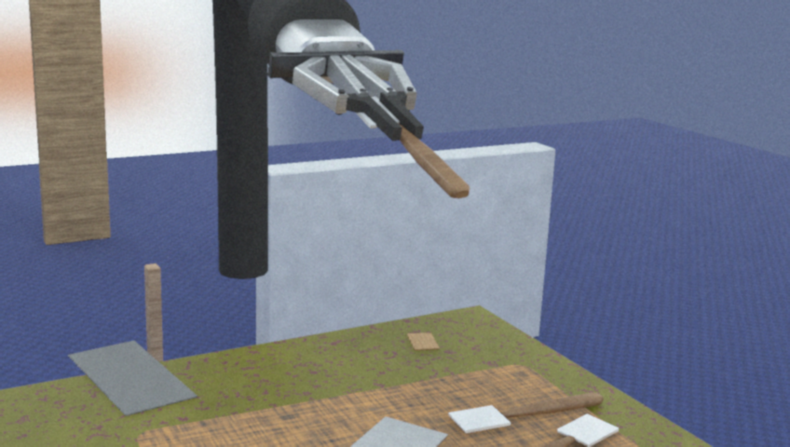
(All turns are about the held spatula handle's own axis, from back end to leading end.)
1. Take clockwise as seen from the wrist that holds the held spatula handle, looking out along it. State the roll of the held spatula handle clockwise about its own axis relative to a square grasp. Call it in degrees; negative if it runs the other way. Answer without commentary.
5

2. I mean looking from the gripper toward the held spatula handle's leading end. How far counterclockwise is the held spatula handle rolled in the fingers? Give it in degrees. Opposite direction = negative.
-5

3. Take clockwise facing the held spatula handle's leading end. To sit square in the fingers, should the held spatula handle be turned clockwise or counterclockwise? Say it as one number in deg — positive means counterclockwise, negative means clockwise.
-5

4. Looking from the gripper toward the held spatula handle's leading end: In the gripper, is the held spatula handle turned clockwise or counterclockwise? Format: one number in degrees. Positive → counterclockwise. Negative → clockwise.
-5
